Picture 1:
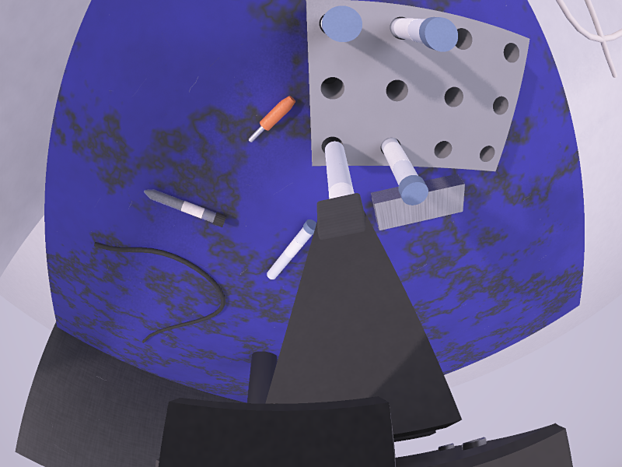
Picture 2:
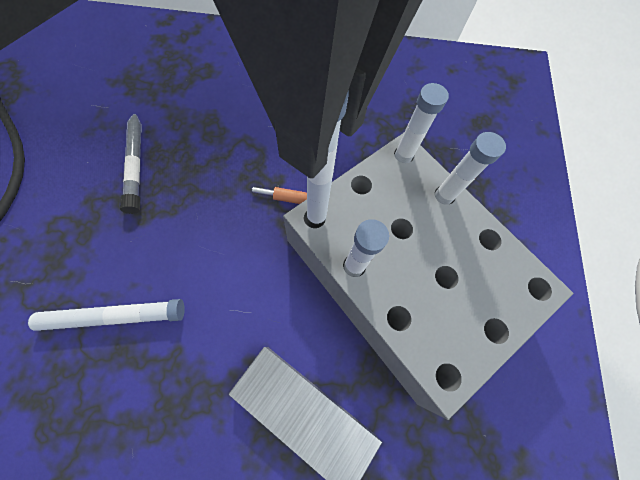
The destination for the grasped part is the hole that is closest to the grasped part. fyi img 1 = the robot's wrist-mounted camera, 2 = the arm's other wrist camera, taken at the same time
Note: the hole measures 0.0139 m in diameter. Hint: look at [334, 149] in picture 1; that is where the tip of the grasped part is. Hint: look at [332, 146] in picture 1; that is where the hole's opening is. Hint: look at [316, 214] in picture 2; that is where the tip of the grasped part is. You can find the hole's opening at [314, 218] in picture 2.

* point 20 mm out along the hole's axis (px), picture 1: [334, 161]
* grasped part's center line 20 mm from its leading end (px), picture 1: [336, 165]
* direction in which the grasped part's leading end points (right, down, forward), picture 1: [0.00, -0.69, 0.72]
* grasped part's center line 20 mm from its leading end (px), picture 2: [317, 200]
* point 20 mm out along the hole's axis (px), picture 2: [315, 203]
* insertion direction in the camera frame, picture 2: [-0.02, 0.33, 0.94]
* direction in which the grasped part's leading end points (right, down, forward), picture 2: [-0.02, 0.33, 0.94]
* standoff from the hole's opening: 6 mm
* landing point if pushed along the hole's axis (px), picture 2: [316, 218]
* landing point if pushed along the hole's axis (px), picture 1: [333, 145]

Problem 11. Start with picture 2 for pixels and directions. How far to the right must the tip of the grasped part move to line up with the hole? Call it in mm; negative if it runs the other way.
-1
